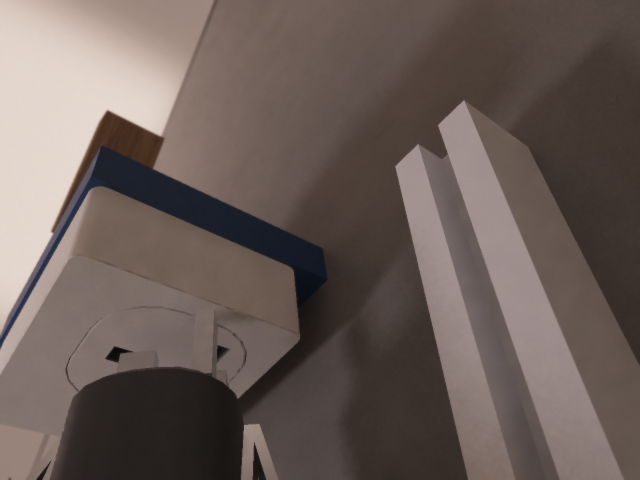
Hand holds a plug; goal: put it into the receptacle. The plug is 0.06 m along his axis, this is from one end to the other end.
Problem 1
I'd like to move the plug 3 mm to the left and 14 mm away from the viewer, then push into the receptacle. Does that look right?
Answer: No. Tilt the plug's rear end 4° away from the viewer, pivoting on its tip. Turn it 37° clockwise, as seen from its rear end. Then make that move, and push it straight in.
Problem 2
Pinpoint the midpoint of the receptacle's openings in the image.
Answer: [157, 366]
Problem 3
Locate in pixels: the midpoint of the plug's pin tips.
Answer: [172, 352]
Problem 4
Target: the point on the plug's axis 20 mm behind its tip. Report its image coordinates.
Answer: [164, 428]
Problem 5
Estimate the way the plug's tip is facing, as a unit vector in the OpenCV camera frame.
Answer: [-0.12, -0.63, 0.77]
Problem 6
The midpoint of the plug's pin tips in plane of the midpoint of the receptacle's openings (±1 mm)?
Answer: no
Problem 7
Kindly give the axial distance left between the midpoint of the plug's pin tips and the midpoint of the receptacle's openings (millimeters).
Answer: 5 mm
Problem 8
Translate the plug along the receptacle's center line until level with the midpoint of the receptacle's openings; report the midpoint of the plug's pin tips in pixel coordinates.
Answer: [174, 334]
